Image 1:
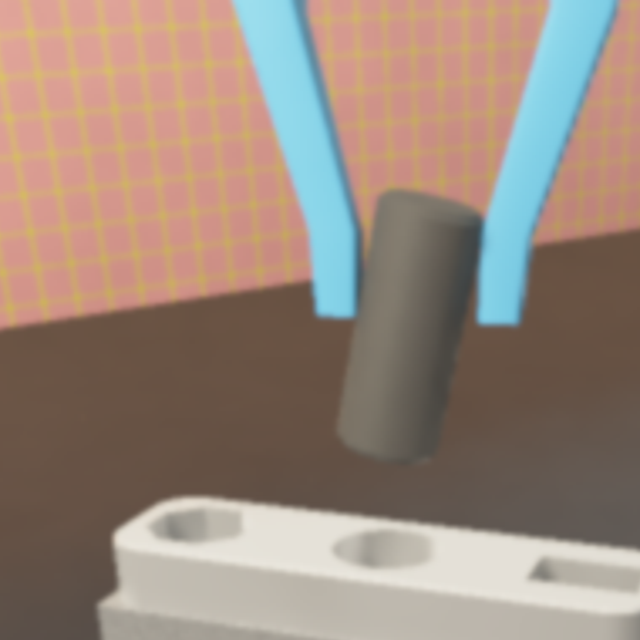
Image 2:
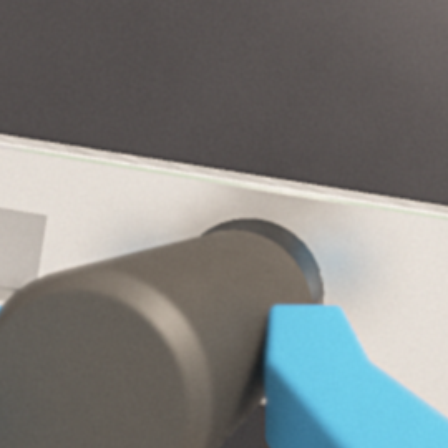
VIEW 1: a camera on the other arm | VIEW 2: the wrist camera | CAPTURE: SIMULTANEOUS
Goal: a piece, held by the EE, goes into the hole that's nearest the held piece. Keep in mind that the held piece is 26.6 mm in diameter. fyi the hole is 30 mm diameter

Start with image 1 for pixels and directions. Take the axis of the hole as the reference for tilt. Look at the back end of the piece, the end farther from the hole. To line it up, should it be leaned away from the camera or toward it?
Away
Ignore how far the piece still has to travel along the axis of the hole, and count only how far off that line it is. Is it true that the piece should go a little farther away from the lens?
Yes
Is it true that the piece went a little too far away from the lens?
No
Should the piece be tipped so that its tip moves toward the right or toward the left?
Its tip should move toward the right.
